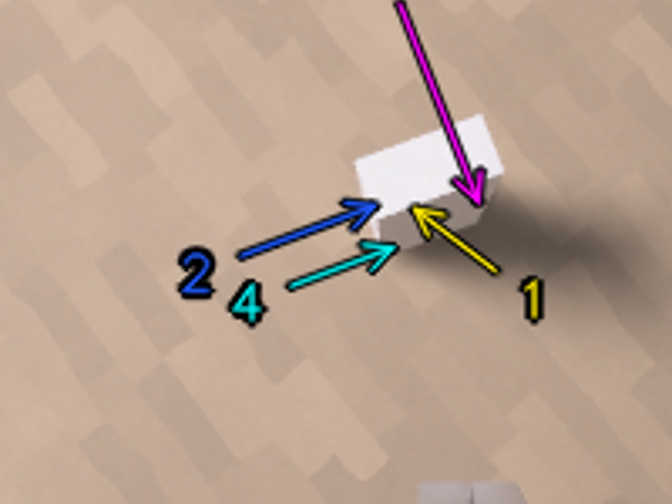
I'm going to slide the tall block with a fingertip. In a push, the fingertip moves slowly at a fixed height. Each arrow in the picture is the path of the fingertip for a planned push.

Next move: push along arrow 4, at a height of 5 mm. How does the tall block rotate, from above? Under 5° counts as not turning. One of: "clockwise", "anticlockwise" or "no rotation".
anticlockwise
